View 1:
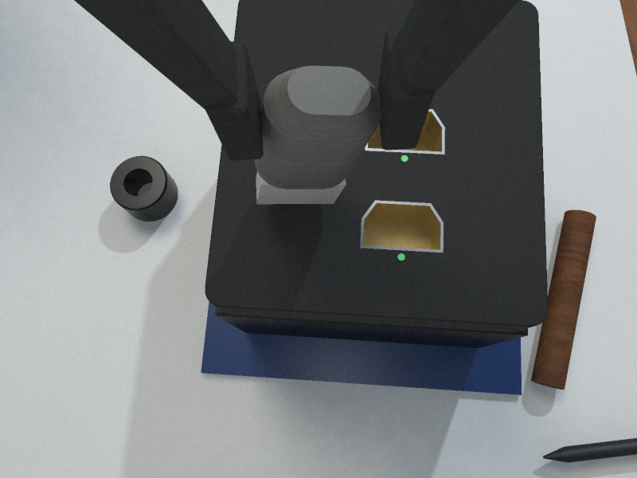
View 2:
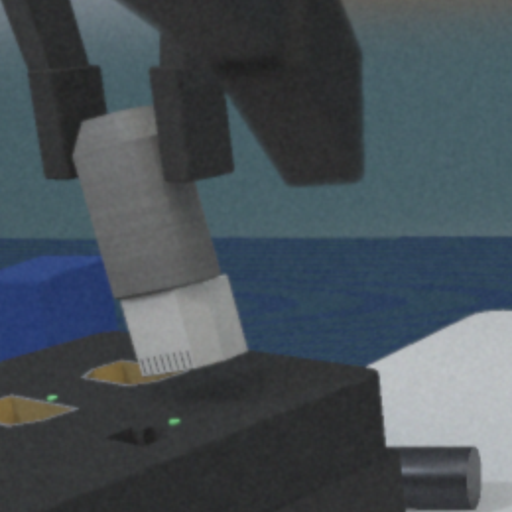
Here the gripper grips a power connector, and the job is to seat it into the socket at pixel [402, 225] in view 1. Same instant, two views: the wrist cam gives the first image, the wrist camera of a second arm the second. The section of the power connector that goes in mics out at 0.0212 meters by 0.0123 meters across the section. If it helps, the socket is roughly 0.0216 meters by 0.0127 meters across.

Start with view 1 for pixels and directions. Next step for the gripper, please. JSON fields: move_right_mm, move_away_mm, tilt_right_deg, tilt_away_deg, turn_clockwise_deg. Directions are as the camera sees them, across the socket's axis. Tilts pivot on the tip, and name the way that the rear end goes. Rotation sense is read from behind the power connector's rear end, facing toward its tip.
{"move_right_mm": 30.8, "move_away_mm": -8.2, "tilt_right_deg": -12, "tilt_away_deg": -1, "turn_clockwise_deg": 7}
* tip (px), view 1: (294, 183)
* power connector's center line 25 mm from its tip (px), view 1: (307, 147)
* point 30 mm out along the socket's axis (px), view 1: (416, 190)
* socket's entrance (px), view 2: (129, 373)
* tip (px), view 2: (190, 365)
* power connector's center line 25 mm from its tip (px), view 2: (156, 247)
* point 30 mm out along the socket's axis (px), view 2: (110, 242)
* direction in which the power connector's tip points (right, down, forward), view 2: [0.22, 0.96, 0.17]
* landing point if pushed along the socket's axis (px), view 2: (194, 400)
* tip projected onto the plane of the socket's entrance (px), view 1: (296, 192)
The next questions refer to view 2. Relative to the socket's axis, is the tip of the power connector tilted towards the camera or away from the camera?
towards
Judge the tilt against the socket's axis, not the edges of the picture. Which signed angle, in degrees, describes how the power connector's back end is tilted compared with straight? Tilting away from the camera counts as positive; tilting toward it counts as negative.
+9°
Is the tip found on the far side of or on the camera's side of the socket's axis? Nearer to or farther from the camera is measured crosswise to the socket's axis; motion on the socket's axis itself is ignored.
camera's side
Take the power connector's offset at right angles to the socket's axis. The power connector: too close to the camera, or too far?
Too close
